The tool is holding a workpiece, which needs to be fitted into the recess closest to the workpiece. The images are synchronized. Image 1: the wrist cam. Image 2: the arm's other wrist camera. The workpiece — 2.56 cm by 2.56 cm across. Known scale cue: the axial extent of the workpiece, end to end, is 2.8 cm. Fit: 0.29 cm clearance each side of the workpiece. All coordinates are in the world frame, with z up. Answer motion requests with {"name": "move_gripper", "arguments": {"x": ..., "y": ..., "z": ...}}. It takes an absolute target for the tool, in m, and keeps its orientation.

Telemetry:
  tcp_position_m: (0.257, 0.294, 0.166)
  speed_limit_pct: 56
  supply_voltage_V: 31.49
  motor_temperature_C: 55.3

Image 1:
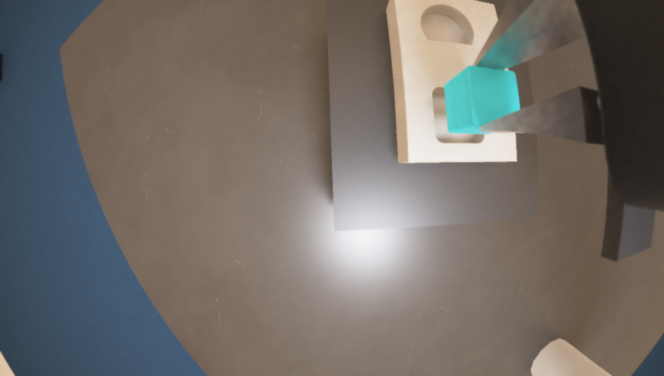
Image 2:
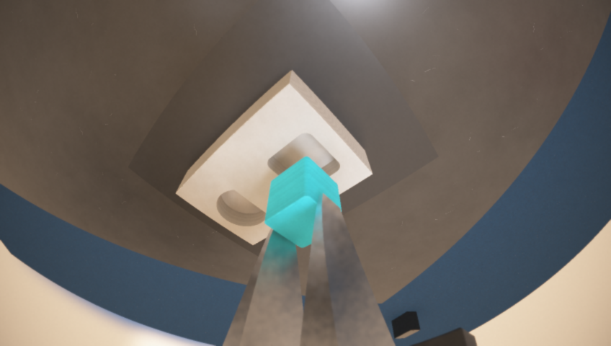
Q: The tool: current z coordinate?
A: 0.166
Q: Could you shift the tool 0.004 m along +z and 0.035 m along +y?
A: {"name": "move_gripper", "arguments": {"x": 0.257, "y": 0.329, "z": 0.170}}
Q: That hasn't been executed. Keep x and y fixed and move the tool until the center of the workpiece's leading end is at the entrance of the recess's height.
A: {"name": "move_gripper", "arguments": {"x": 0.257, "y": 0.294, "z": 0.152}}
